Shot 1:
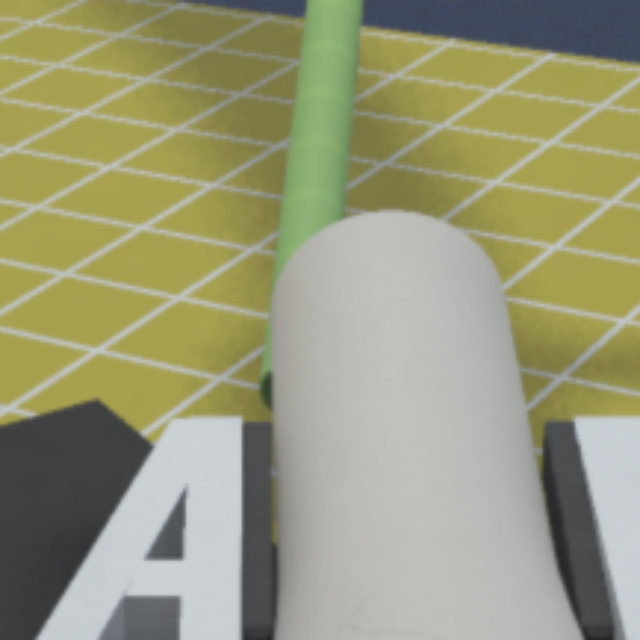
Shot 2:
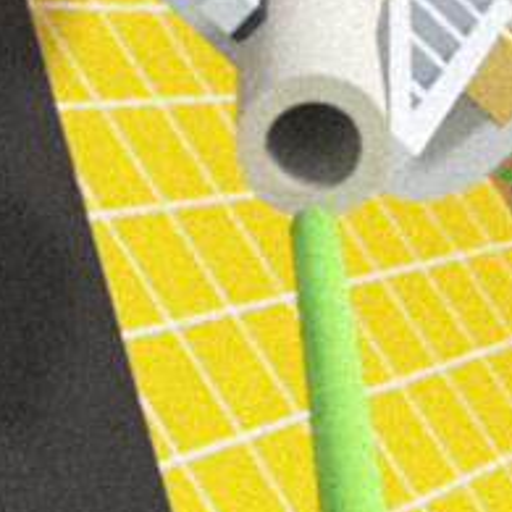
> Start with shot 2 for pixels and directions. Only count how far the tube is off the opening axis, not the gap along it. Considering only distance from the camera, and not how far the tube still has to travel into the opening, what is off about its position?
It is too far from the camera
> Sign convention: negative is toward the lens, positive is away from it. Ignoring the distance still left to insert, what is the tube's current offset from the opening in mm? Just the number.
9.8
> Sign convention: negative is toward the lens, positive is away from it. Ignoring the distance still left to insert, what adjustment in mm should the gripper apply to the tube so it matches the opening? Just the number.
-9.8
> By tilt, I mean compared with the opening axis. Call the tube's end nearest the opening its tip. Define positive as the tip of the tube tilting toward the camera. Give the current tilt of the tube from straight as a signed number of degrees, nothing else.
-8
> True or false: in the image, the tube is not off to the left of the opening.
False
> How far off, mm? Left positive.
0.8 mm
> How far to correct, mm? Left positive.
-0.8 mm
